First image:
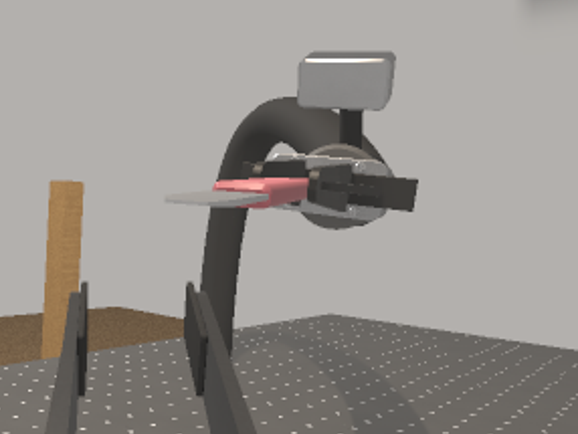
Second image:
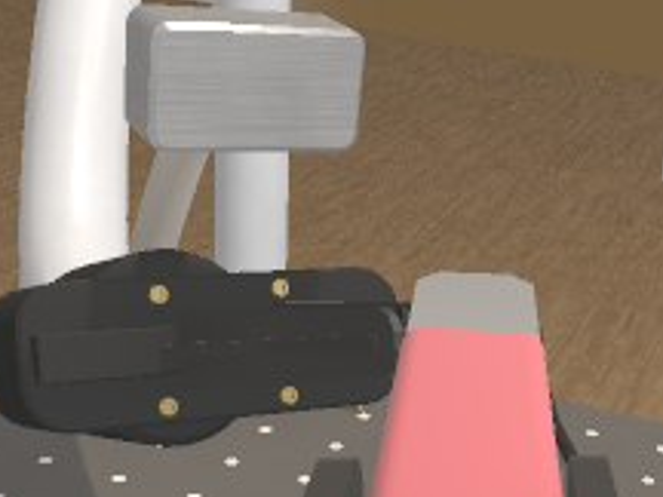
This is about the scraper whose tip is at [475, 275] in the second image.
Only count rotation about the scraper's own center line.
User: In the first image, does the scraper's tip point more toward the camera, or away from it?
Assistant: Toward
